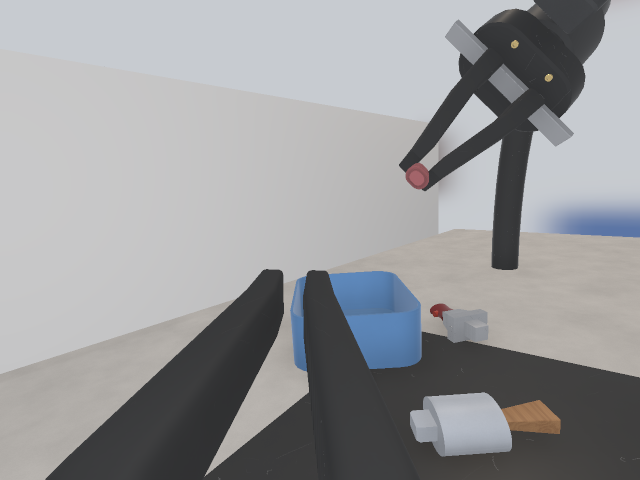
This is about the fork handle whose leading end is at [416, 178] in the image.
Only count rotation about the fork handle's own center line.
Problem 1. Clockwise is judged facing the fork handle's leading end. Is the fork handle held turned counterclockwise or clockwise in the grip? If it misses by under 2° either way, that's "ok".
ok

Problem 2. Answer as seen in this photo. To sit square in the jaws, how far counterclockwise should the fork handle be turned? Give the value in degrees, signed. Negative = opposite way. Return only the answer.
0
